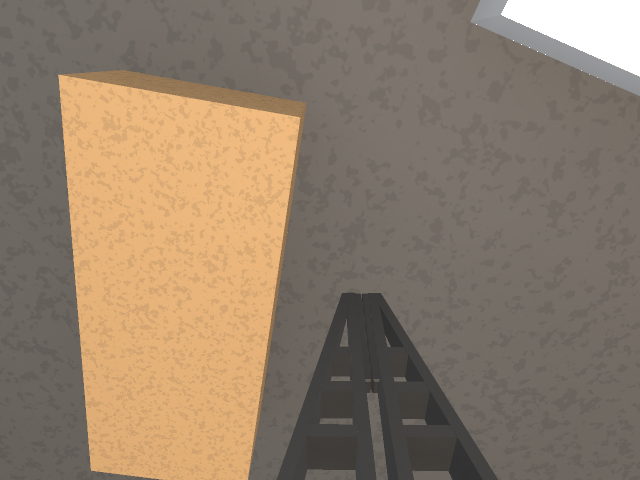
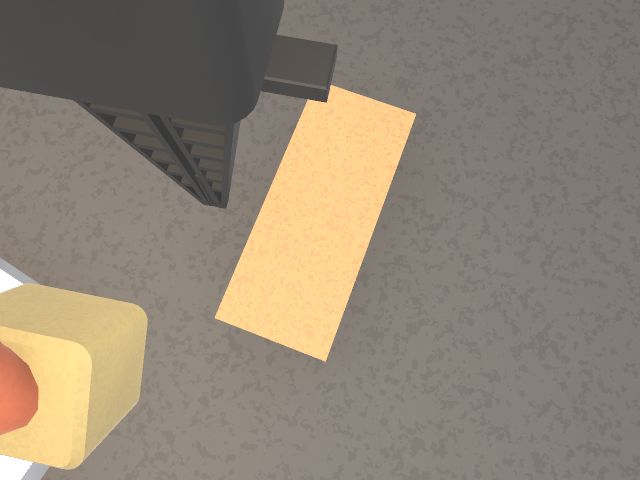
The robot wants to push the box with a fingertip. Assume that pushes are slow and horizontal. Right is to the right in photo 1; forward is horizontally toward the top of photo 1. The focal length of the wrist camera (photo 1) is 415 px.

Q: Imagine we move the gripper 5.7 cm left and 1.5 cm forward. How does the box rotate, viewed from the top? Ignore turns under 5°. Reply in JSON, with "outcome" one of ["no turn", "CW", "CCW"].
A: {"outcome": "CCW"}

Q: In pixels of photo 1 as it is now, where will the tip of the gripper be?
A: (151, 248)

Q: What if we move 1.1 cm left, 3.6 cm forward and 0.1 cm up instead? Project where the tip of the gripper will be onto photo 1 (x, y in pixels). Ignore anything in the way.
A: (324, 174)

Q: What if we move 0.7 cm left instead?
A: (336, 298)

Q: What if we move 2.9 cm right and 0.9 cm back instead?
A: (461, 324)
